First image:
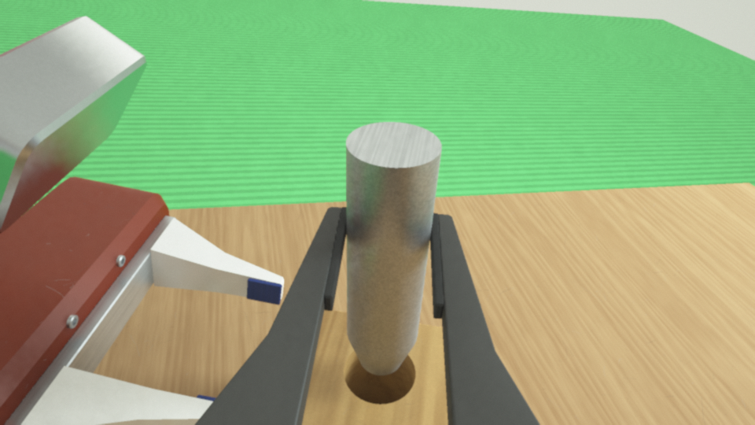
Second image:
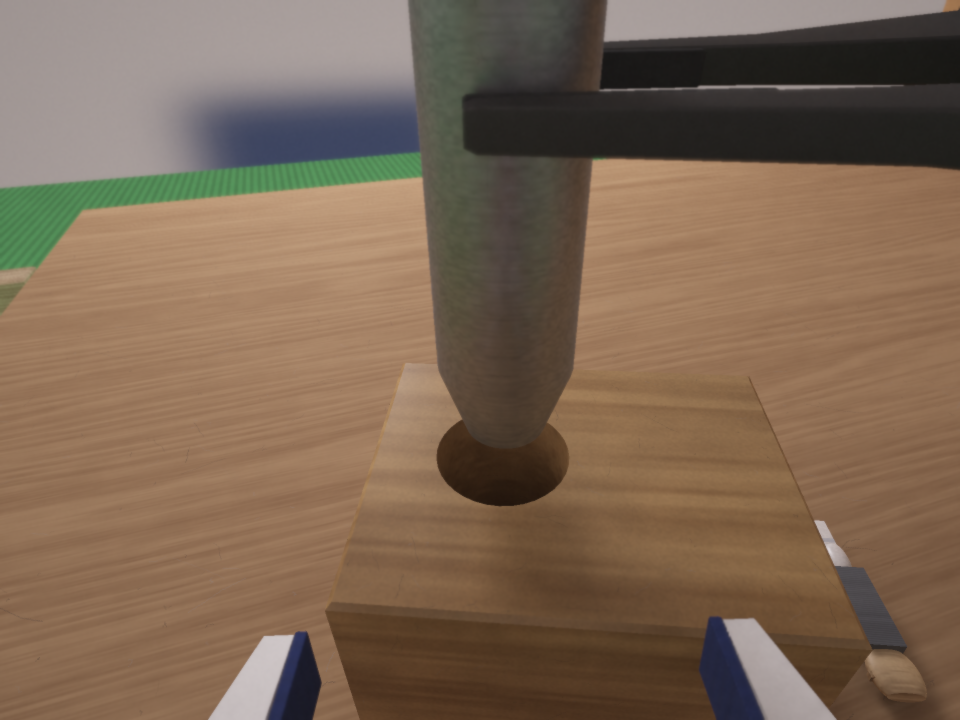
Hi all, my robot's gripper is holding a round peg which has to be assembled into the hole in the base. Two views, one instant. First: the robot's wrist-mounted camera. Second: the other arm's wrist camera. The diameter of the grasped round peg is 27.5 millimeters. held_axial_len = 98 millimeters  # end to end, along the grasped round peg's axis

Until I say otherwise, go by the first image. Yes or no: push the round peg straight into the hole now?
Yes. It's lined up and straight, so slide it straight in.
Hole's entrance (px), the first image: [379, 371]
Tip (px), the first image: [380, 357]
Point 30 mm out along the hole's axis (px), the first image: [382, 324]
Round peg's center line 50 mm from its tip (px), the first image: [386, 267]
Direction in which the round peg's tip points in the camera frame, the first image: [-0.03, 0.80, 0.59]
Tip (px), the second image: [505, 420]
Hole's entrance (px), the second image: [502, 453]
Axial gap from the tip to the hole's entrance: 10.4 mm
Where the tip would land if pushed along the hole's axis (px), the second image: [504, 453]
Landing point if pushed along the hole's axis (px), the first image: [379, 372]
